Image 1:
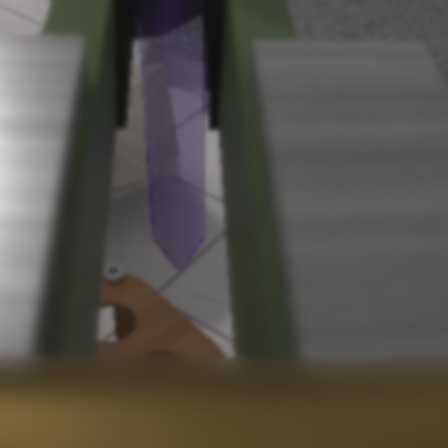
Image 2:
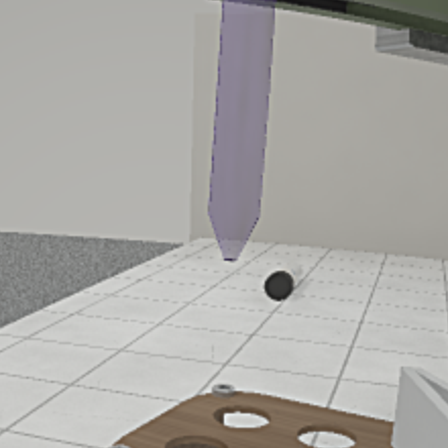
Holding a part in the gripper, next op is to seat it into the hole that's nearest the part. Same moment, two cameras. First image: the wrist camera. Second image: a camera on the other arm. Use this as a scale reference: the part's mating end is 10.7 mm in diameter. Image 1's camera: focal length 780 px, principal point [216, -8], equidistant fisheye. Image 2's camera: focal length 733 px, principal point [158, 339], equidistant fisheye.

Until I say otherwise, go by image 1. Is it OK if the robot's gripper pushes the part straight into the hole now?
Not yet. Shift the part 3.9 mm to the left and 2.8 mm toward the viewer. Then slide it straight in.
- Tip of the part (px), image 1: [180, 264]
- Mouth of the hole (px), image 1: [162, 371]
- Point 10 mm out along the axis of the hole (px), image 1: [162, 346]
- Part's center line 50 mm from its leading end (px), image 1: [173, 64]
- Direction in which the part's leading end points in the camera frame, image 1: [0.00, 0.88, 0.47]
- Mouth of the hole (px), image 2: [241, 416]
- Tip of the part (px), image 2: [230, 260]
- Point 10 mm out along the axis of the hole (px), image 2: [244, 373]
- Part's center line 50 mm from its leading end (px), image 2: [247, 22]
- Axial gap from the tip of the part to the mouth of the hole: 34.3 mm
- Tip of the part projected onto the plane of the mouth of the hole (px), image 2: [223, 411]
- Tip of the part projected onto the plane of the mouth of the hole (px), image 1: [179, 362]
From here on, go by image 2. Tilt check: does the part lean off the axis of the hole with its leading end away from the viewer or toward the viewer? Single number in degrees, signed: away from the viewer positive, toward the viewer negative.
1
